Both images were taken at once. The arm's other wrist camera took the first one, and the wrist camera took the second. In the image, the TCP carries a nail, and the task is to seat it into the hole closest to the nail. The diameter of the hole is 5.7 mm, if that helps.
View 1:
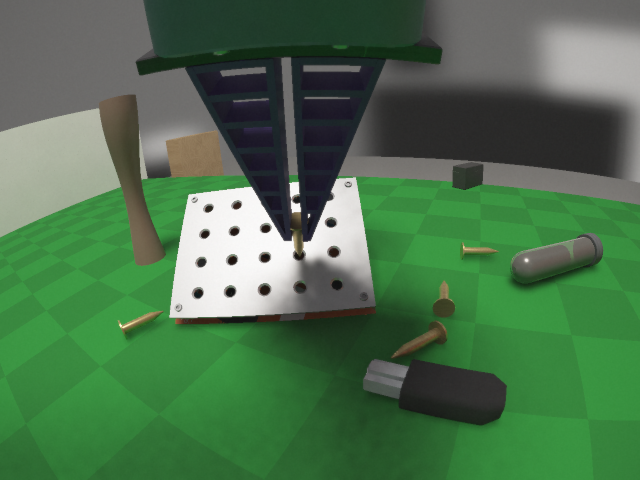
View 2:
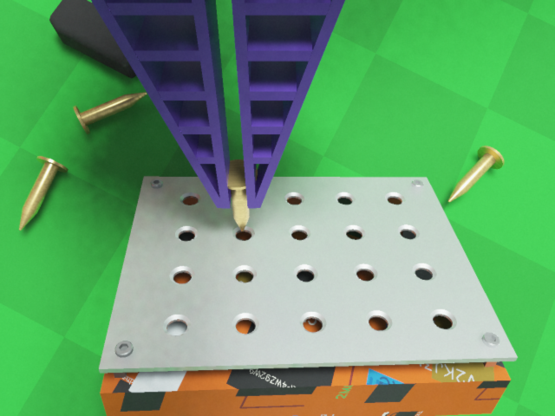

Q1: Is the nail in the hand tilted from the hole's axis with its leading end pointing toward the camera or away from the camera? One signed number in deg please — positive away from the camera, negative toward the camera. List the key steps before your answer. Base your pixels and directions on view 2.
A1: If it were straight, the nail would be seen about 49° from end-on
It's seen about 38° from end-on
Its back end leans 49 - 38 = 11° toward the camera, so its leading end points away from the camera
Answer: 11
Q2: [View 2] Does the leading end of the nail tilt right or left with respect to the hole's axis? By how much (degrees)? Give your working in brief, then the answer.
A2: Leading end at x=242, y=230
20 mm back along its center line: x=239, y=190
If it were straight, that would be at x=243, y=182
The difference has a component of 3.7 px left
At about 3.22 px/mm, that's 3.7 / 3.22 = 1.1 mm
Its back end leans asin(1.1 / 20) = 3° that way, so its leading end points right
Answer: right, 3 deg
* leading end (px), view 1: x=299, y=256
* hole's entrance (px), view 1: x=299, y=254
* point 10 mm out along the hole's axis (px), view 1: x=296, y=245
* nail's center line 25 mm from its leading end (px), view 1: x=297, y=224
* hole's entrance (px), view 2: x=243, y=233
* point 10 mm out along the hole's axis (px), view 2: x=243, y=210
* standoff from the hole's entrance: 0.2 mm
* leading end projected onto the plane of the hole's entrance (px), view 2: x=242, y=231
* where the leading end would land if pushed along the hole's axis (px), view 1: x=299, y=256
